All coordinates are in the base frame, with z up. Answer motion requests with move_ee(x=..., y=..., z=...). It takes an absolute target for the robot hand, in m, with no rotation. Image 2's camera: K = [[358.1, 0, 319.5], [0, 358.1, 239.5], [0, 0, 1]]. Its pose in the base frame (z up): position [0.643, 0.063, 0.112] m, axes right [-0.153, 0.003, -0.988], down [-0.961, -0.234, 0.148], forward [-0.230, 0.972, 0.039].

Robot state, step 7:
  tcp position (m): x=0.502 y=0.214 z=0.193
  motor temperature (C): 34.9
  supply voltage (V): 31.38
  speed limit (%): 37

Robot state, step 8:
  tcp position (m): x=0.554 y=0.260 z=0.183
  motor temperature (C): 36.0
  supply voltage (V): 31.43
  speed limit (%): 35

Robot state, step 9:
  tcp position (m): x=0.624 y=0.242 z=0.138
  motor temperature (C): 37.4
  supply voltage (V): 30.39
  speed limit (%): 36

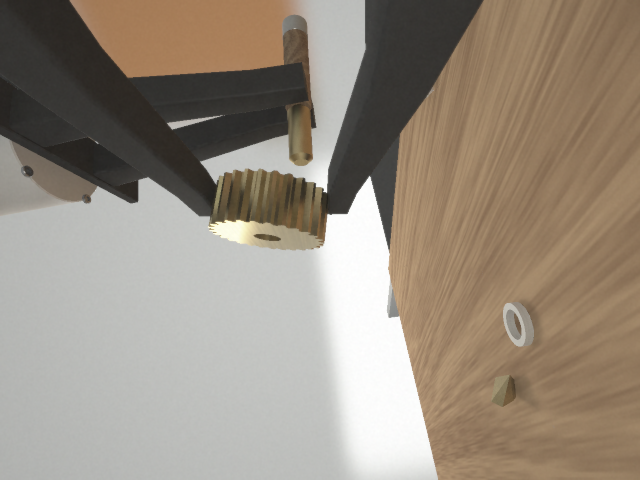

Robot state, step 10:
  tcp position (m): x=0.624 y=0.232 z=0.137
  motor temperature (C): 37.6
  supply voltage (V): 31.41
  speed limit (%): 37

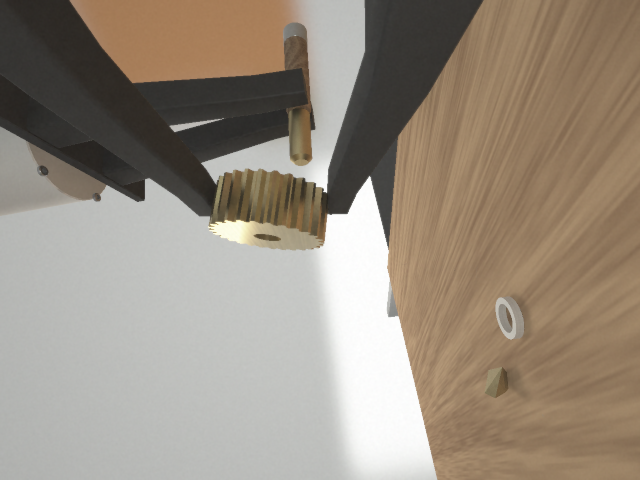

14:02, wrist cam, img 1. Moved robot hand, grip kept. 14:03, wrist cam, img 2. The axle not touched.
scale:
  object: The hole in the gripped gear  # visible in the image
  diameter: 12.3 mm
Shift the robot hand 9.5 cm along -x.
move_ee(x=0.529, y=0.232, z=0.137)
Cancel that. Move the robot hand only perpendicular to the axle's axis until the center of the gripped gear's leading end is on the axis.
move_ee(x=0.623, y=0.231, z=0.124)
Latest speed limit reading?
37%
